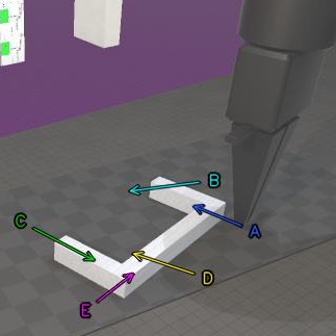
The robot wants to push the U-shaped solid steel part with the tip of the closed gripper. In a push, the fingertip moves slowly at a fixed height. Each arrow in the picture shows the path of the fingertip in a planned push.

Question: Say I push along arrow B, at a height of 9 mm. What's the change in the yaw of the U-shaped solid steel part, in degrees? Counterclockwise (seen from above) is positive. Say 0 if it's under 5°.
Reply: 19
